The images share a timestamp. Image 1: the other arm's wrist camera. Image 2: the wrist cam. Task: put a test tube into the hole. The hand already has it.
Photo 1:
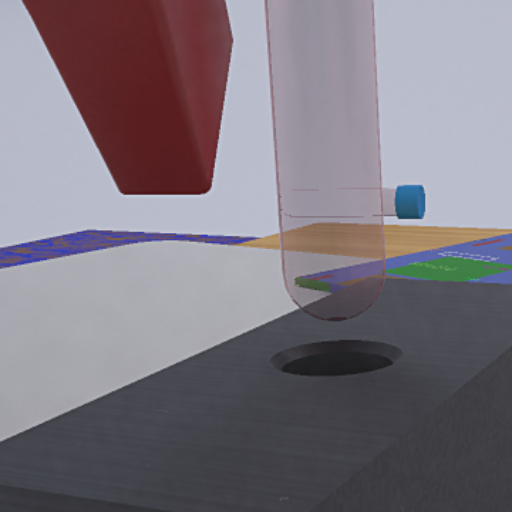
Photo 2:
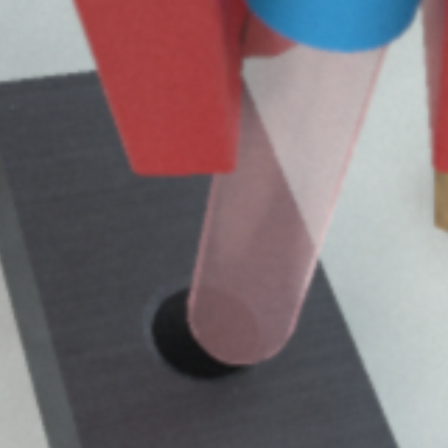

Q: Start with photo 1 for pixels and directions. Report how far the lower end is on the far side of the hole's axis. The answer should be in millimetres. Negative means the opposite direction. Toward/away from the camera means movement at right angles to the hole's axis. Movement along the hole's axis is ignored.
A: 5

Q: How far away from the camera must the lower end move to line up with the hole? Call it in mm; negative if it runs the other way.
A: -5
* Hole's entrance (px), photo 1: (336, 357)
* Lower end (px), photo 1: (336, 319)
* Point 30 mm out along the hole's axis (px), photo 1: (322, 109)
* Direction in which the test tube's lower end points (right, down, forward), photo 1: [0.04, 0.98, 0.20]
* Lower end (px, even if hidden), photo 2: (235, 337)
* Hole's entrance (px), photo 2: (206, 326)
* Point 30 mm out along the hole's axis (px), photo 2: (238, 181)
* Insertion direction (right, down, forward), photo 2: [-0.20, 0.55, 0.81]
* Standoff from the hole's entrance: 4 mm
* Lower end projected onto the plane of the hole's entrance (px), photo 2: (231, 351)
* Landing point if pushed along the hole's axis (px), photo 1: (338, 346)

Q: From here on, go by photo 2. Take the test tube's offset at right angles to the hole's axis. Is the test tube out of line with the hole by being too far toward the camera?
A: Yes
